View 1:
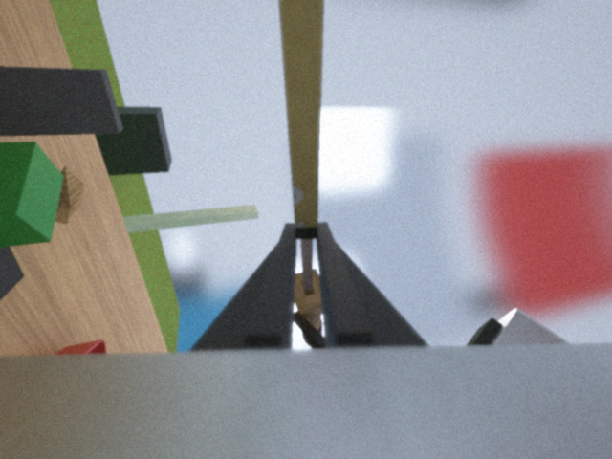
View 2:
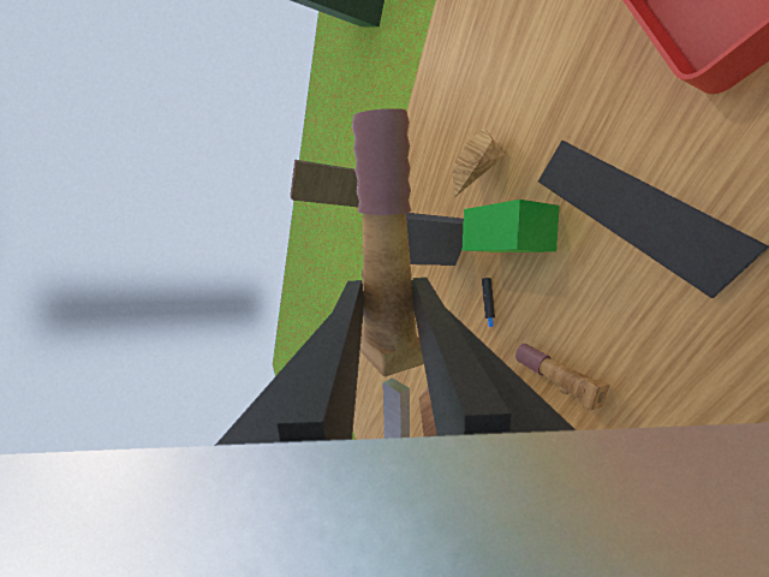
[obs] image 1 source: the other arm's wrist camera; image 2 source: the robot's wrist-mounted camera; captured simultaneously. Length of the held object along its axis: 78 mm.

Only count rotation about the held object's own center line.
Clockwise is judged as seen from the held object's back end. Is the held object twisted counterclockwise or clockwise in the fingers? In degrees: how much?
Counterclockwise, 26°

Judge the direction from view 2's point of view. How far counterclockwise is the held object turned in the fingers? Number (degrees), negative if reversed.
26
